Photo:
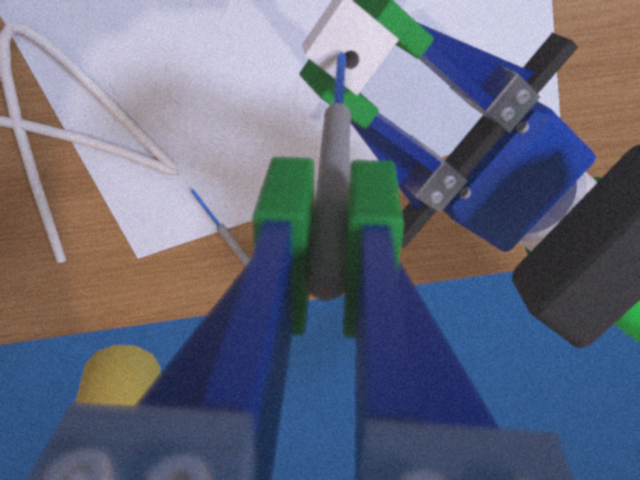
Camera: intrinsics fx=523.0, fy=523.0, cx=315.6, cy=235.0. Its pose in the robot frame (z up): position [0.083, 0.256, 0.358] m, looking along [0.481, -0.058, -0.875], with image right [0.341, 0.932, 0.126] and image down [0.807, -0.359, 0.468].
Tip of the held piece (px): [341, 51]
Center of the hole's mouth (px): [350, 59]
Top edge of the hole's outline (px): [350, 50]
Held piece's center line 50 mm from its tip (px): [335, 142]
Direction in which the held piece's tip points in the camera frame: [0.07, -0.68, 0.73]
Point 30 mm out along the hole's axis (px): [363, 70]
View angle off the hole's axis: 8°

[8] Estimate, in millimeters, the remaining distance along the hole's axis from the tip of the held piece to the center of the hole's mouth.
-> Can't tell exactly from nearly end-on: probably 0 to 12 mm. A look from the side would settle it.
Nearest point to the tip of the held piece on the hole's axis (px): [350, 59]
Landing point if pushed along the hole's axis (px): [341, 51]

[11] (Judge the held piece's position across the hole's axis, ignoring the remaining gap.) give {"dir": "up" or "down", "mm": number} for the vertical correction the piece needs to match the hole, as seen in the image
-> {"dir": "down", "mm": 2}

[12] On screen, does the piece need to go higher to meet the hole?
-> No

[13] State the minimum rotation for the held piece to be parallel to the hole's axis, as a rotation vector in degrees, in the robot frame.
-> [-13, -16, -2]

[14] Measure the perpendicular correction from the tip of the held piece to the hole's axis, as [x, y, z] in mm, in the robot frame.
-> [3.2, 1.7, 0.4]

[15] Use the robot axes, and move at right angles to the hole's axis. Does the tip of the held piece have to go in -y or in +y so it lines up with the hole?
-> +y

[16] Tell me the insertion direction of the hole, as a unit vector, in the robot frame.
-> [0.10, 0.05, -0.99]

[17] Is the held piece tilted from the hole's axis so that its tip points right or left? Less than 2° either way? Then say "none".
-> Right

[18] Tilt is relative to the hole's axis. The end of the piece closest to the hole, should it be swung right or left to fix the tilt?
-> It should be swung left.

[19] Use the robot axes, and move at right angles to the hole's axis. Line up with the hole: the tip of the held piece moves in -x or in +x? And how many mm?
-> +x, 3 mm

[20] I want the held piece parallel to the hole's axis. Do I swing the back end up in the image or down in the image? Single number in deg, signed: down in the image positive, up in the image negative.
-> -19

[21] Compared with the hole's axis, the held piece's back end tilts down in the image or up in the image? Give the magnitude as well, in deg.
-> Down, 19°

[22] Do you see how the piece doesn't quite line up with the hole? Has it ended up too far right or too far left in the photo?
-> It's ended up too far left.
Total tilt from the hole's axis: 21°
